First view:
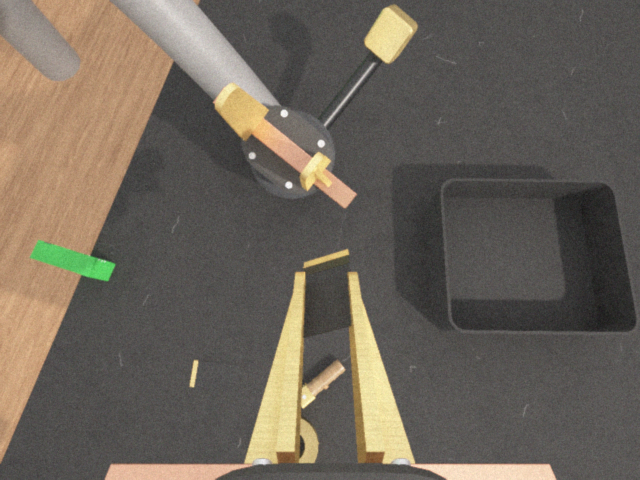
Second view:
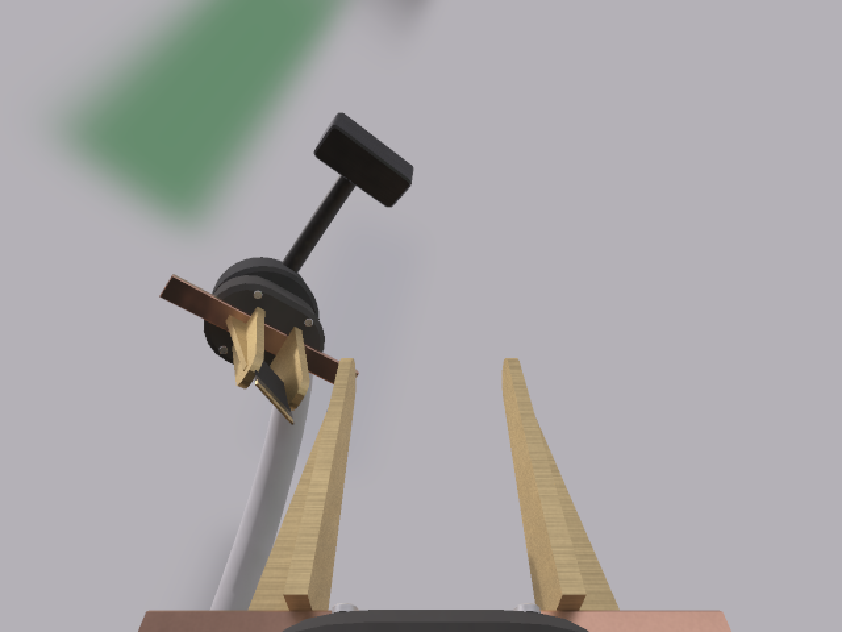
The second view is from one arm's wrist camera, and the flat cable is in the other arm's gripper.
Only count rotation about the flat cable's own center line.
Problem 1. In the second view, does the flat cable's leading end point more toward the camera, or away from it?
Toward
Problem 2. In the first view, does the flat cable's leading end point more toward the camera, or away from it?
Away
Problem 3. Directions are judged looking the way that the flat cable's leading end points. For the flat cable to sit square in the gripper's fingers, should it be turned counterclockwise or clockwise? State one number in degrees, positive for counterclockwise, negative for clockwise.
-21.9
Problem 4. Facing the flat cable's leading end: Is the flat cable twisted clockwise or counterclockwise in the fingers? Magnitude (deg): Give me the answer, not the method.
Clockwise, 21.9 deg
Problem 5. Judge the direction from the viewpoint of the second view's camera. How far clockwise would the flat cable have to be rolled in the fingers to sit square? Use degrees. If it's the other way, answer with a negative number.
-21.9
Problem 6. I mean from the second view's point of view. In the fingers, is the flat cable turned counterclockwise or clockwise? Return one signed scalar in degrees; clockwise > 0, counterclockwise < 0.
21.9
